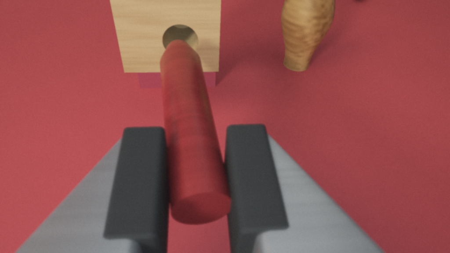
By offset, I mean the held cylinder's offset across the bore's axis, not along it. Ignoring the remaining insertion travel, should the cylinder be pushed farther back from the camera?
Yes.
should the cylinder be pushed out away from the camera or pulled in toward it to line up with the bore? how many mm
pushed out away from the camera, 3 mm
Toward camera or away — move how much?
3 mm away from the camera.
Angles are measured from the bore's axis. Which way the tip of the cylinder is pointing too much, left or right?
It points too much to the left.
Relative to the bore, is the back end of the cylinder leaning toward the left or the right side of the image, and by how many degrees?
Toward the right side, 6 degrees
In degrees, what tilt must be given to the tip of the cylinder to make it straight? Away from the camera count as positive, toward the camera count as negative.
+3°
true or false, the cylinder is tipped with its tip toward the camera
true
